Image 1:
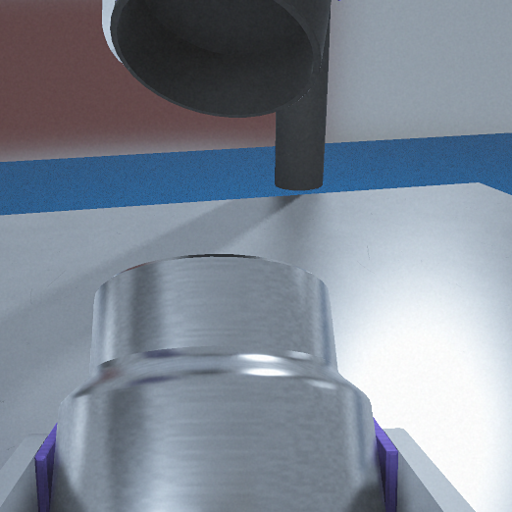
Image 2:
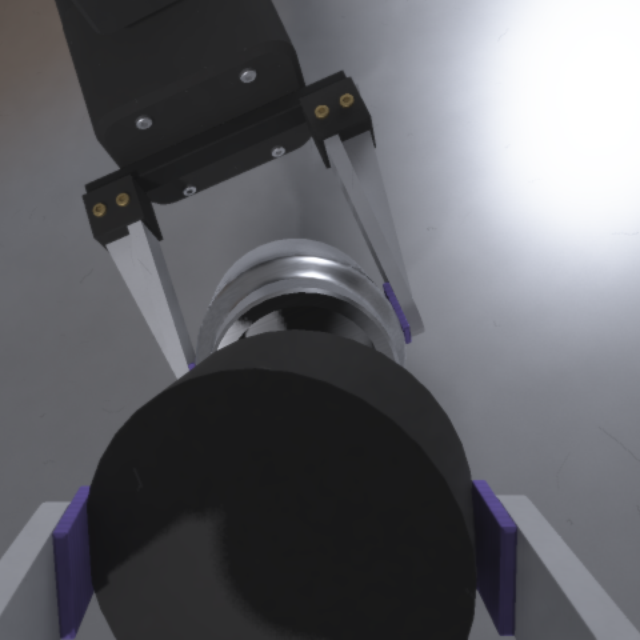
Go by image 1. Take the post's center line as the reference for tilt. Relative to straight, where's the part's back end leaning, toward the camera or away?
It's leaning toward the camera.
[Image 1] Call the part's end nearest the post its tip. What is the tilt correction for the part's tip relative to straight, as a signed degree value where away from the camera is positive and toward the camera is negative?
-5.7°
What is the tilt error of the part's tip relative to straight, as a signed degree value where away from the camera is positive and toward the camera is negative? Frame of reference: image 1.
+5.7°
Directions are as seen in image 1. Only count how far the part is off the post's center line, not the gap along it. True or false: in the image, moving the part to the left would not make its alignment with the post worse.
True
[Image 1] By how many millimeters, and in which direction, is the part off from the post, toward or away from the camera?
2 mm toward the camera
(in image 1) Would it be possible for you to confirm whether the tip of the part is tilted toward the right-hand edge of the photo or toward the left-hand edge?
It is tilted toward the left-hand edge.
